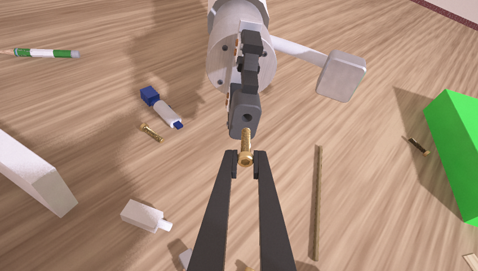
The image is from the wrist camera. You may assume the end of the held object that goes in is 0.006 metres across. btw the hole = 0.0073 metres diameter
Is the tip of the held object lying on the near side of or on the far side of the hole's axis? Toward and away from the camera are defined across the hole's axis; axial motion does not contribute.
far side
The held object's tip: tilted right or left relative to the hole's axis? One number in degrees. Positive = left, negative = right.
-4
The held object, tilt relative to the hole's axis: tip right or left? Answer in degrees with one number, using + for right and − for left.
4
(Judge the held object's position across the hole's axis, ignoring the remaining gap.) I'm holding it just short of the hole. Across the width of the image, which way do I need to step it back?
To the right.
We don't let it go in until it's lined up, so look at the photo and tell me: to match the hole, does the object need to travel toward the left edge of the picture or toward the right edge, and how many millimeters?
Toward the right edge, 1.1 mm
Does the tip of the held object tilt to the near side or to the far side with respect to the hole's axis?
far side
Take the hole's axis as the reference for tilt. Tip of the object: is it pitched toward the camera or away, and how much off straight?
Away, 6°
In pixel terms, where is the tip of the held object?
[246, 131]
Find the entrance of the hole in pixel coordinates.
[246, 117]
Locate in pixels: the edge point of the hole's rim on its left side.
[241, 118]
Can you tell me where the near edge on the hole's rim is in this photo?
[246, 113]
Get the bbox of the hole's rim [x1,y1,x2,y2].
[241, 113, 252, 122]
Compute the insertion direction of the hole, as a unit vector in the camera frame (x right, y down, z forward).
[-0.03, -0.69, 0.72]
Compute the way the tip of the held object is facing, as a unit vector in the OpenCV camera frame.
[0.04, -0.62, 0.78]
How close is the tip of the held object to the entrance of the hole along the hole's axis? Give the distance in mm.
11.2 mm
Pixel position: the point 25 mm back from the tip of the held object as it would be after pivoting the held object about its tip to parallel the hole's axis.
[248, 160]
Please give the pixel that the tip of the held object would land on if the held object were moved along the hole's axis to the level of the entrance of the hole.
[245, 119]
